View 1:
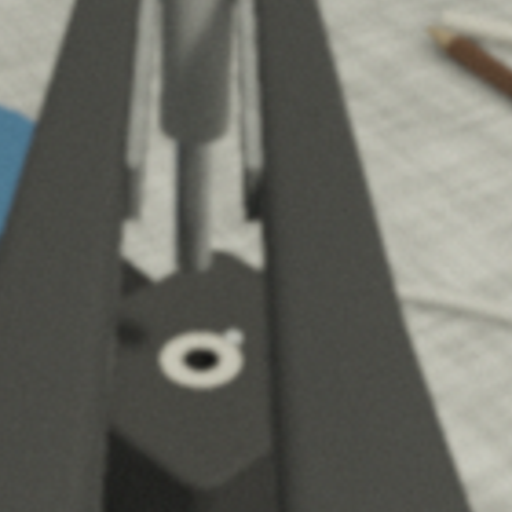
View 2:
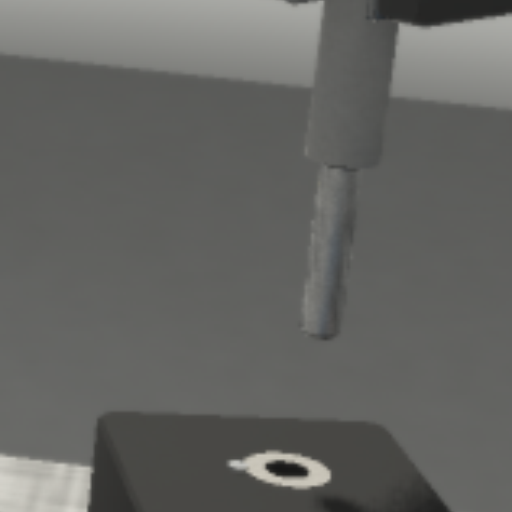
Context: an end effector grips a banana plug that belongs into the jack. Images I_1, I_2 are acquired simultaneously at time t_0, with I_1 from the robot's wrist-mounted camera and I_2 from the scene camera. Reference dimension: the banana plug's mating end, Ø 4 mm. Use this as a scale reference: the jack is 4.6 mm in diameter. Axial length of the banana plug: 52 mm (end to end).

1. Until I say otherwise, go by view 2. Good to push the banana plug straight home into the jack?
No. Shift the banana plug 1.5 mm left. Then push it straight in.
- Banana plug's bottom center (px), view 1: (191, 265)
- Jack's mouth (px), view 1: (201, 359)
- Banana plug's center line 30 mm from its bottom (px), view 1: (196, 20)
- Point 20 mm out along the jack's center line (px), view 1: (204, 220)
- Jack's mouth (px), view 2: (287, 470)
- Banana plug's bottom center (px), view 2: (319, 334)
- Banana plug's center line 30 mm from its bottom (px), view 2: (358, 36)
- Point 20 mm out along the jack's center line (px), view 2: (311, 279)
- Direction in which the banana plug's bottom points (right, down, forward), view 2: [-0.08, 0.97, 0.24]
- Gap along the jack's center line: 14.5 mm
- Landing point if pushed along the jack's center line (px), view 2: (302, 471)
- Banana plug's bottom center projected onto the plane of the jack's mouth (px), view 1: (189, 364)
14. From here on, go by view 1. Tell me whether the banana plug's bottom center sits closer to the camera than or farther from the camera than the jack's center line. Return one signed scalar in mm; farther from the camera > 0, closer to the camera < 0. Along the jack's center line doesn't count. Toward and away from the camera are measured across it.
-0.8
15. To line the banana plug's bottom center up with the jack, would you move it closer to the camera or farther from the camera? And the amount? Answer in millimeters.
Farther, 0.8 mm
